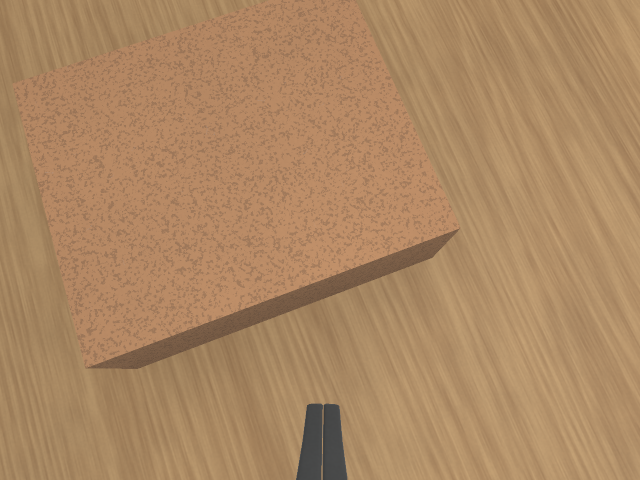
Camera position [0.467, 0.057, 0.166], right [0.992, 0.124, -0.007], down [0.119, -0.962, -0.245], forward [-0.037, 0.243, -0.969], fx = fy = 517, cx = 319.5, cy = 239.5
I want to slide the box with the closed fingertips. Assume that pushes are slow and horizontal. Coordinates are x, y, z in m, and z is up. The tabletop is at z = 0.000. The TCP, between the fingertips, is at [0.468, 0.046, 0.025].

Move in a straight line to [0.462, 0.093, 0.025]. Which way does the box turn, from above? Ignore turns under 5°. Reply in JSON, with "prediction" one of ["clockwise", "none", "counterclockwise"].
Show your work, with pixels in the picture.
The push goes from [323, 414] to [322, 237].
In the picture, it goes mostly up.
The center of mass is at [238, 177]. Projected to the push's height, it's at [234, 169].
The push's line passes right of the center of mass.
Pushing up, right of the center of mass, turns it counterclockwise.
Answer: {"prediction": "counterclockwise"}
